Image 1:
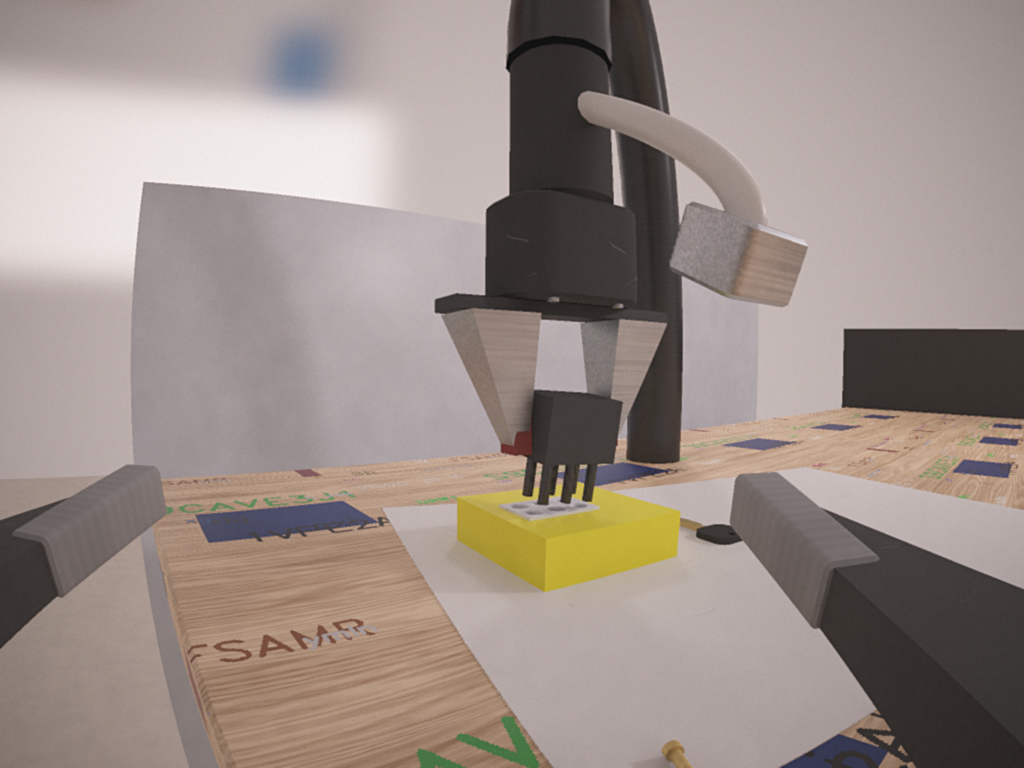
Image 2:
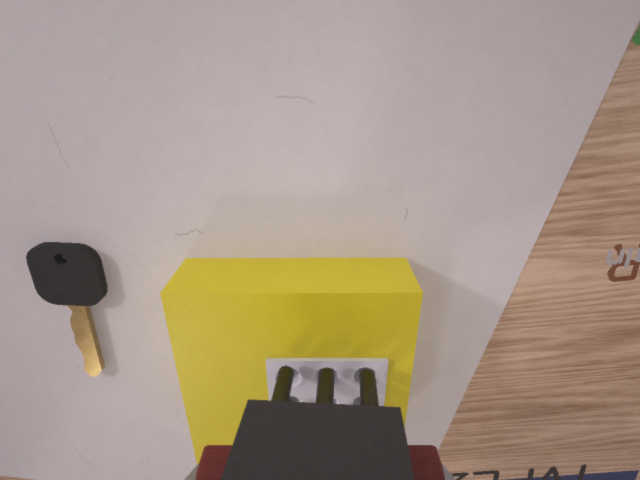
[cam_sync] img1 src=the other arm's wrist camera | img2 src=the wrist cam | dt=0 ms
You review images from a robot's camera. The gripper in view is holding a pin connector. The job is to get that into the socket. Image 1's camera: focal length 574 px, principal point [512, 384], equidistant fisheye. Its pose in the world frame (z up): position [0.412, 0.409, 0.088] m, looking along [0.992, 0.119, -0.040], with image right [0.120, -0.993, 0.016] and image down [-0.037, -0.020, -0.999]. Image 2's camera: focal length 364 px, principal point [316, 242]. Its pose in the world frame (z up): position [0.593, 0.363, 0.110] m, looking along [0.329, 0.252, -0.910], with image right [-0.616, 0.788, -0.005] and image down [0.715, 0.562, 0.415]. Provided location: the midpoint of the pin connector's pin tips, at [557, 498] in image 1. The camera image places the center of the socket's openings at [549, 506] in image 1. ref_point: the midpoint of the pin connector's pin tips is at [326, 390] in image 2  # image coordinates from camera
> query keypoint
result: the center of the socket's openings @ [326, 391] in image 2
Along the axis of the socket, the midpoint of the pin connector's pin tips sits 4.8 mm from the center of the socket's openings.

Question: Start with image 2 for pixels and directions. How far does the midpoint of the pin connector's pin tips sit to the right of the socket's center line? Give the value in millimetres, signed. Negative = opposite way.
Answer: -0.1

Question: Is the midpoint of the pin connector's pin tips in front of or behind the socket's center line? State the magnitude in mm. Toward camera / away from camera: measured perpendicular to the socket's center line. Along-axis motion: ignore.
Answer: 5.7 mm in front

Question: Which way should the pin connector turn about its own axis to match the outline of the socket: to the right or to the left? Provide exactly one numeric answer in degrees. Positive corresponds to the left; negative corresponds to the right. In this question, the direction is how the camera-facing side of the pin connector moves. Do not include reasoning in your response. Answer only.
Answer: 0

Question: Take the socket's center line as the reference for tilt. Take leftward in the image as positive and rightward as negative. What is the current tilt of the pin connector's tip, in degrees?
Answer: -4°

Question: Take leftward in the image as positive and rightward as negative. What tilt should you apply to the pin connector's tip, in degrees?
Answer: 4°

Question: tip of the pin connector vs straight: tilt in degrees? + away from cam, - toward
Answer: +6°

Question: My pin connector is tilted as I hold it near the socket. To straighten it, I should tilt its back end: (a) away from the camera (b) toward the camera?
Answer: a
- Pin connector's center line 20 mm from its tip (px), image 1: [563, 454]
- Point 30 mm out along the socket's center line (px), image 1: [550, 440]
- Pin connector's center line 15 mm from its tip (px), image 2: [323, 430]
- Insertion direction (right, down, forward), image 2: [0.01, -0.41, 0.91]
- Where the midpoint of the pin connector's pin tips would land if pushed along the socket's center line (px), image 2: [326, 378]
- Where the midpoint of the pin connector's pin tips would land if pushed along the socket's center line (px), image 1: [557, 508]

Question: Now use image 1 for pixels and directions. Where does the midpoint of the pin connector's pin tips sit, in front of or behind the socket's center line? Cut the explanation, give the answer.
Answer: In front

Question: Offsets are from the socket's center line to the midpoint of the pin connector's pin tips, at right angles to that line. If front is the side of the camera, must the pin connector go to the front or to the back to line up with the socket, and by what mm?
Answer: To the back, 4.5 mm.

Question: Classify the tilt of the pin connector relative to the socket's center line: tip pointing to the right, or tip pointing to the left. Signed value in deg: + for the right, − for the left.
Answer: -6

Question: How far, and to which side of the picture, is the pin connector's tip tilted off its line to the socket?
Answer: 6° to the left
